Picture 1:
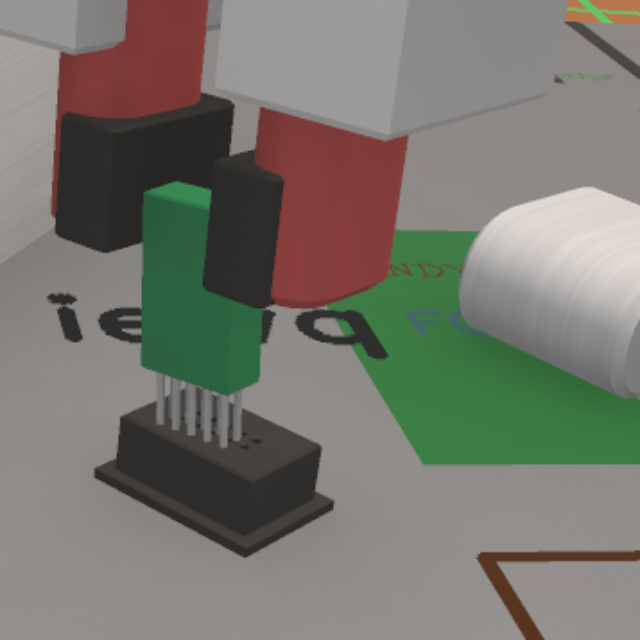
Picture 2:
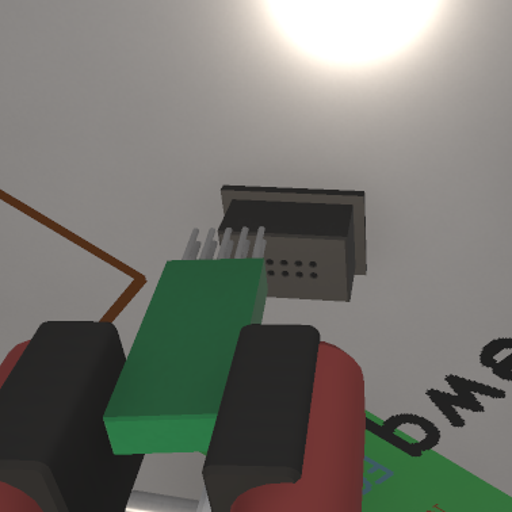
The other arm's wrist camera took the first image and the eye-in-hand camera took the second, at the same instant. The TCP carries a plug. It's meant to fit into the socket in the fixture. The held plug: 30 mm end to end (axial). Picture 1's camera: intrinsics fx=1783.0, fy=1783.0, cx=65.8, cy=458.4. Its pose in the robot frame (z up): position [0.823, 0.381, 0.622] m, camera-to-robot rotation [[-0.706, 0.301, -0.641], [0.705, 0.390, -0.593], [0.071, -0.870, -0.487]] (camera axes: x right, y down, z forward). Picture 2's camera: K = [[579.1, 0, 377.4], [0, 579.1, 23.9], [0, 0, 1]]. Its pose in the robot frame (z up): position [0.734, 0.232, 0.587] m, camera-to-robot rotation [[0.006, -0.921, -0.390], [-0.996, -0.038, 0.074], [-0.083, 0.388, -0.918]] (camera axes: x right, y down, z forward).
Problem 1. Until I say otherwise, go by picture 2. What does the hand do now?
Swing the plug's tail end 6 deg left and 2 deg away from the camera, pivoting on its tip. Shift the plug 10.3 mm right and 10.1 mm away from the camera. Then slide it straight in.

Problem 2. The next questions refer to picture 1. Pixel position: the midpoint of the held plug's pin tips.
[197, 431]

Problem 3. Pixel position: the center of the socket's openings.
[220, 429]

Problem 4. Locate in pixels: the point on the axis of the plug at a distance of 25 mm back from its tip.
[203, 237]

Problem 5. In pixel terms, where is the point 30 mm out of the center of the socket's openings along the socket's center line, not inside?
[248, 216]

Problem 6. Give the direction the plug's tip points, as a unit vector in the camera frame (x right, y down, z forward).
[0.01, 0.91, 0.42]

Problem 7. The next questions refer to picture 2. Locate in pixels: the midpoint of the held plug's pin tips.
[229, 236]

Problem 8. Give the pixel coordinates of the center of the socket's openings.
[284, 268]

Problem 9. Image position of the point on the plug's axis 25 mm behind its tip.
[183, 391]

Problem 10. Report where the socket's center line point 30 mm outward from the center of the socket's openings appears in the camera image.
[229, 451]

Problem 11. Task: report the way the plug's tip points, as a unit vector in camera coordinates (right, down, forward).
[-0.02, -0.39, 0.92]

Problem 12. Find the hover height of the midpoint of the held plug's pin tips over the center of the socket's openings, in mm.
6.7 mm

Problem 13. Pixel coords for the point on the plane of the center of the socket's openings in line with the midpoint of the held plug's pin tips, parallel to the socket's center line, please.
[242, 207]

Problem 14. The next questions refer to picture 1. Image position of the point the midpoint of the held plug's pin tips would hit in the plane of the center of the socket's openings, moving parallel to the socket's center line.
[192, 478]

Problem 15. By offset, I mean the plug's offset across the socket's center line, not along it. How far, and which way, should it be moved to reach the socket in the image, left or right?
2.9 mm right

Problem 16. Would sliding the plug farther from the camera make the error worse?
No

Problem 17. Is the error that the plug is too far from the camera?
No
